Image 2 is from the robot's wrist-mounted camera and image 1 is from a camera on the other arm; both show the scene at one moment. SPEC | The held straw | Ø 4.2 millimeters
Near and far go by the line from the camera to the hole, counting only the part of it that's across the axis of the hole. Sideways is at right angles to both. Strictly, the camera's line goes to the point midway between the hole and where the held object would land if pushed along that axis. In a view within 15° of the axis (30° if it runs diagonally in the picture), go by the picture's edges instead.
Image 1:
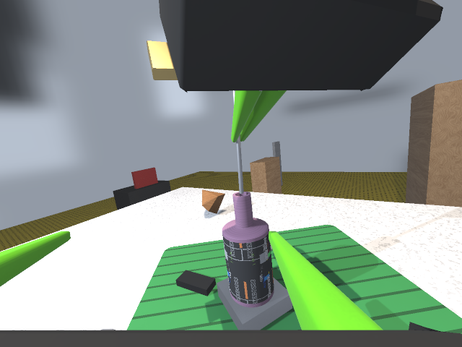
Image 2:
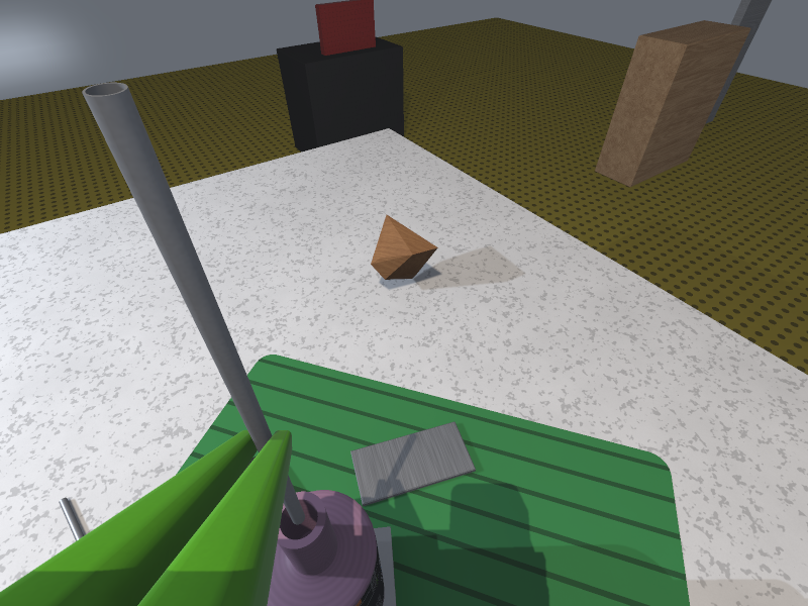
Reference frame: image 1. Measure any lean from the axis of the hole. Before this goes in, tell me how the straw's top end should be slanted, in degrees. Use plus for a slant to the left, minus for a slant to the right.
+2°
